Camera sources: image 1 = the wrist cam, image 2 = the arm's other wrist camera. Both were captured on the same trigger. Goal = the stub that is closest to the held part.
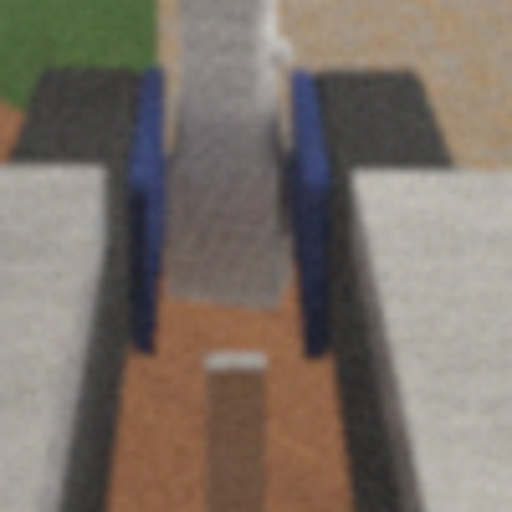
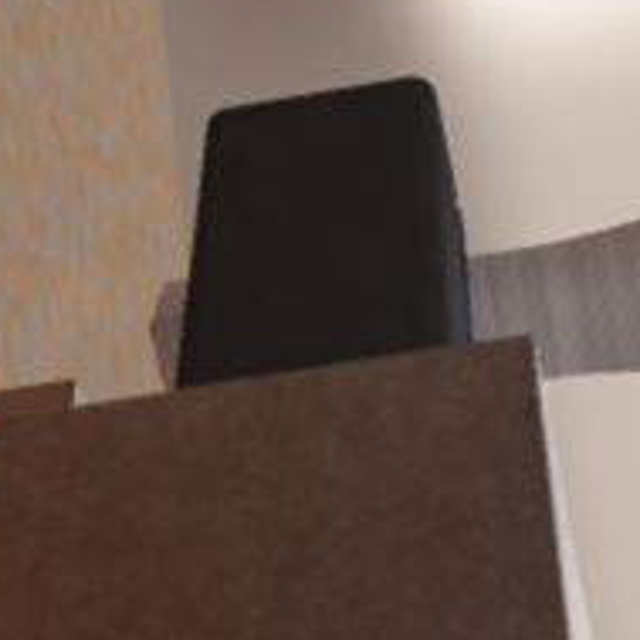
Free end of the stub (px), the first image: (234, 360)
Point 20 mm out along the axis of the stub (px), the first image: (234, 182)
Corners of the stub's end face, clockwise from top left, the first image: (203, 355), (262, 352), (266, 365), (207, 368)
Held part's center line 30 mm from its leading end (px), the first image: (227, 19)
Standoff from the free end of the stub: 6.5 mm
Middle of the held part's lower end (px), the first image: (228, 289)
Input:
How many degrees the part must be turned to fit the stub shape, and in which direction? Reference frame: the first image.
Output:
24° counterclockwise
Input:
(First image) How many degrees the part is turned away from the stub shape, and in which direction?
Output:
24° clockwise
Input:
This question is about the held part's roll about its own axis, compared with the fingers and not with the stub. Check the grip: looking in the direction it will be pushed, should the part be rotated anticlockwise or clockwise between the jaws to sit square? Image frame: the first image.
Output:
It should be rotated anticlockwise between the jaws.
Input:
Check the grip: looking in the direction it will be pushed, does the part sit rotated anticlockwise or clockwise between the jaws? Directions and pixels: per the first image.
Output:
It sits rotated clockwise between the jaws.
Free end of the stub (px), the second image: (87, 419)
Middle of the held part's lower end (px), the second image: (172, 371)
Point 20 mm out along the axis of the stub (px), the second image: (347, 378)
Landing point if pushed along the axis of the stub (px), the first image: (229, 345)
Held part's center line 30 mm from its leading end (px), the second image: (561, 309)
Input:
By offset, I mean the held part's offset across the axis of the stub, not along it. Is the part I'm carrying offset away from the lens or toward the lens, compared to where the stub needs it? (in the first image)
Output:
It's offset away from the lens.
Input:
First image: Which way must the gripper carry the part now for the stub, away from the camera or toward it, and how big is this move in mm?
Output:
Toward the camera, 3.3 mm.
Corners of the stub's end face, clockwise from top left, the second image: (76, 378), (100, 431), (97, 461), (73, 407)
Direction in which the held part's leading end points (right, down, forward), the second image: [-0.98, 0.16, 0.08]
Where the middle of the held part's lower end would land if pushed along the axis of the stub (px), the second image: (90, 385)
